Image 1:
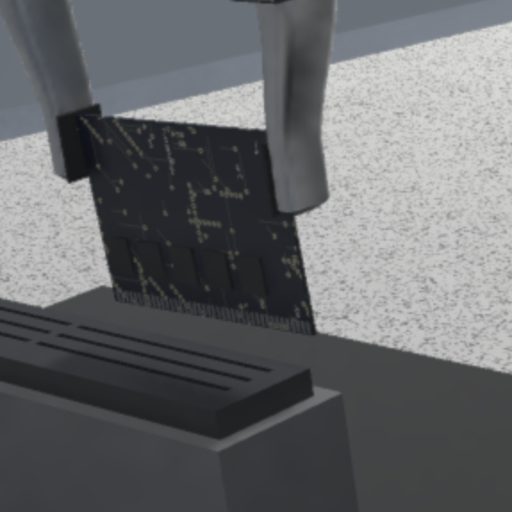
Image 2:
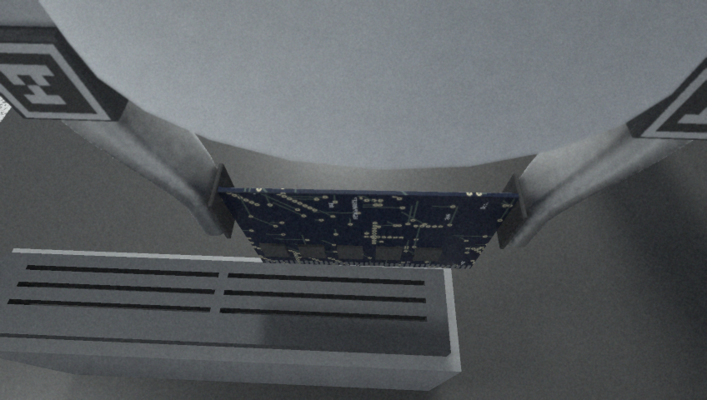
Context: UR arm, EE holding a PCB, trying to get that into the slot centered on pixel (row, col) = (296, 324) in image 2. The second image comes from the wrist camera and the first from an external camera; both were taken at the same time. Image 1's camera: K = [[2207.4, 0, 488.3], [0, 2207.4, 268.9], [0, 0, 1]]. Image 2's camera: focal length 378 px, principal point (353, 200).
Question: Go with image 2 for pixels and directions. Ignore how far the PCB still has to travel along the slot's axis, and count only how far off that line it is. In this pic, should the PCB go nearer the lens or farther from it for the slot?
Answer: Nearer

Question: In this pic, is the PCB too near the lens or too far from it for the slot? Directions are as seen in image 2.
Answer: Too far

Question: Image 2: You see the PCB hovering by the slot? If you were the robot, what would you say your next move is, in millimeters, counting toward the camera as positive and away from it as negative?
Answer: +8.8 mm

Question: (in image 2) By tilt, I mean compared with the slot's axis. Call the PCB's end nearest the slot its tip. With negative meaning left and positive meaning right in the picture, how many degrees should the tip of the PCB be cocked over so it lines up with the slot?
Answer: -2°

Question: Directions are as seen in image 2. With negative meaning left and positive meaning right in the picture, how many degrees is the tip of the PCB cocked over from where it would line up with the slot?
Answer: 2°

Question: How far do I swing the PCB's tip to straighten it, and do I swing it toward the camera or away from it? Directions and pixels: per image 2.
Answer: 2°, toward the camera

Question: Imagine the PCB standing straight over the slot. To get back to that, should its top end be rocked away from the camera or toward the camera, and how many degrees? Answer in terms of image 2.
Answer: Away from the camera, 2 degrees.

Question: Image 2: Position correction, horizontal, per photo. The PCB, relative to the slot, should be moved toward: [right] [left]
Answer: Left
